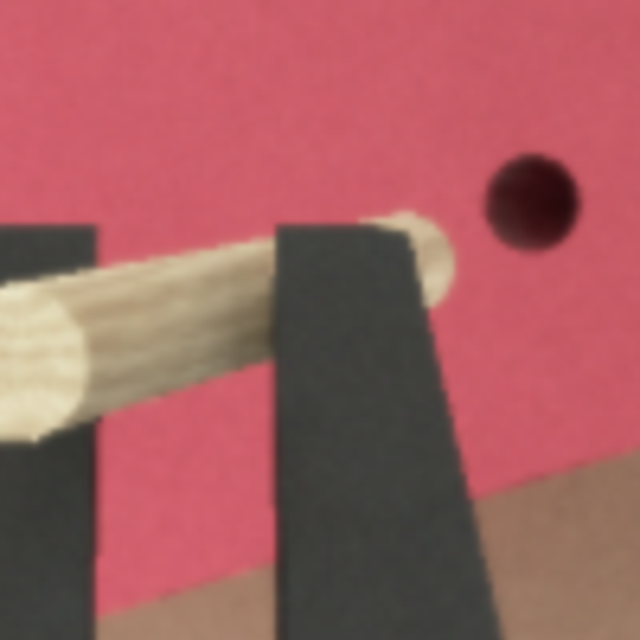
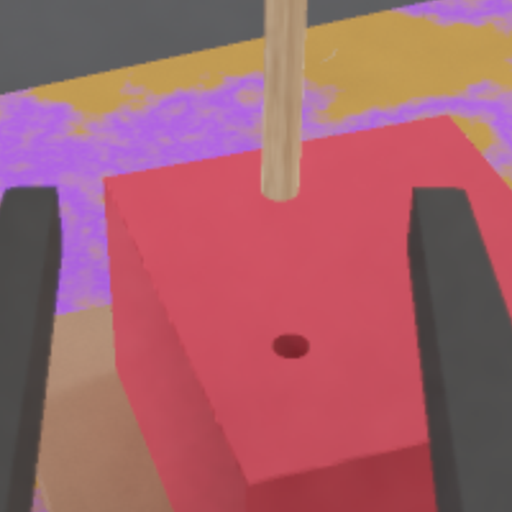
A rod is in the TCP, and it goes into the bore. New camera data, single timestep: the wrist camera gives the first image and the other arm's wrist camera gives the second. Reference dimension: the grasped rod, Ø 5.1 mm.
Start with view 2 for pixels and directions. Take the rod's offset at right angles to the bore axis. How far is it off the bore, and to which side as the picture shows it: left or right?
2.2 mm to the left
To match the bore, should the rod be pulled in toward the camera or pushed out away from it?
Pulled in
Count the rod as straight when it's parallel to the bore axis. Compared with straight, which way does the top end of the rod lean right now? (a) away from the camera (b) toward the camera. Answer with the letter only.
b
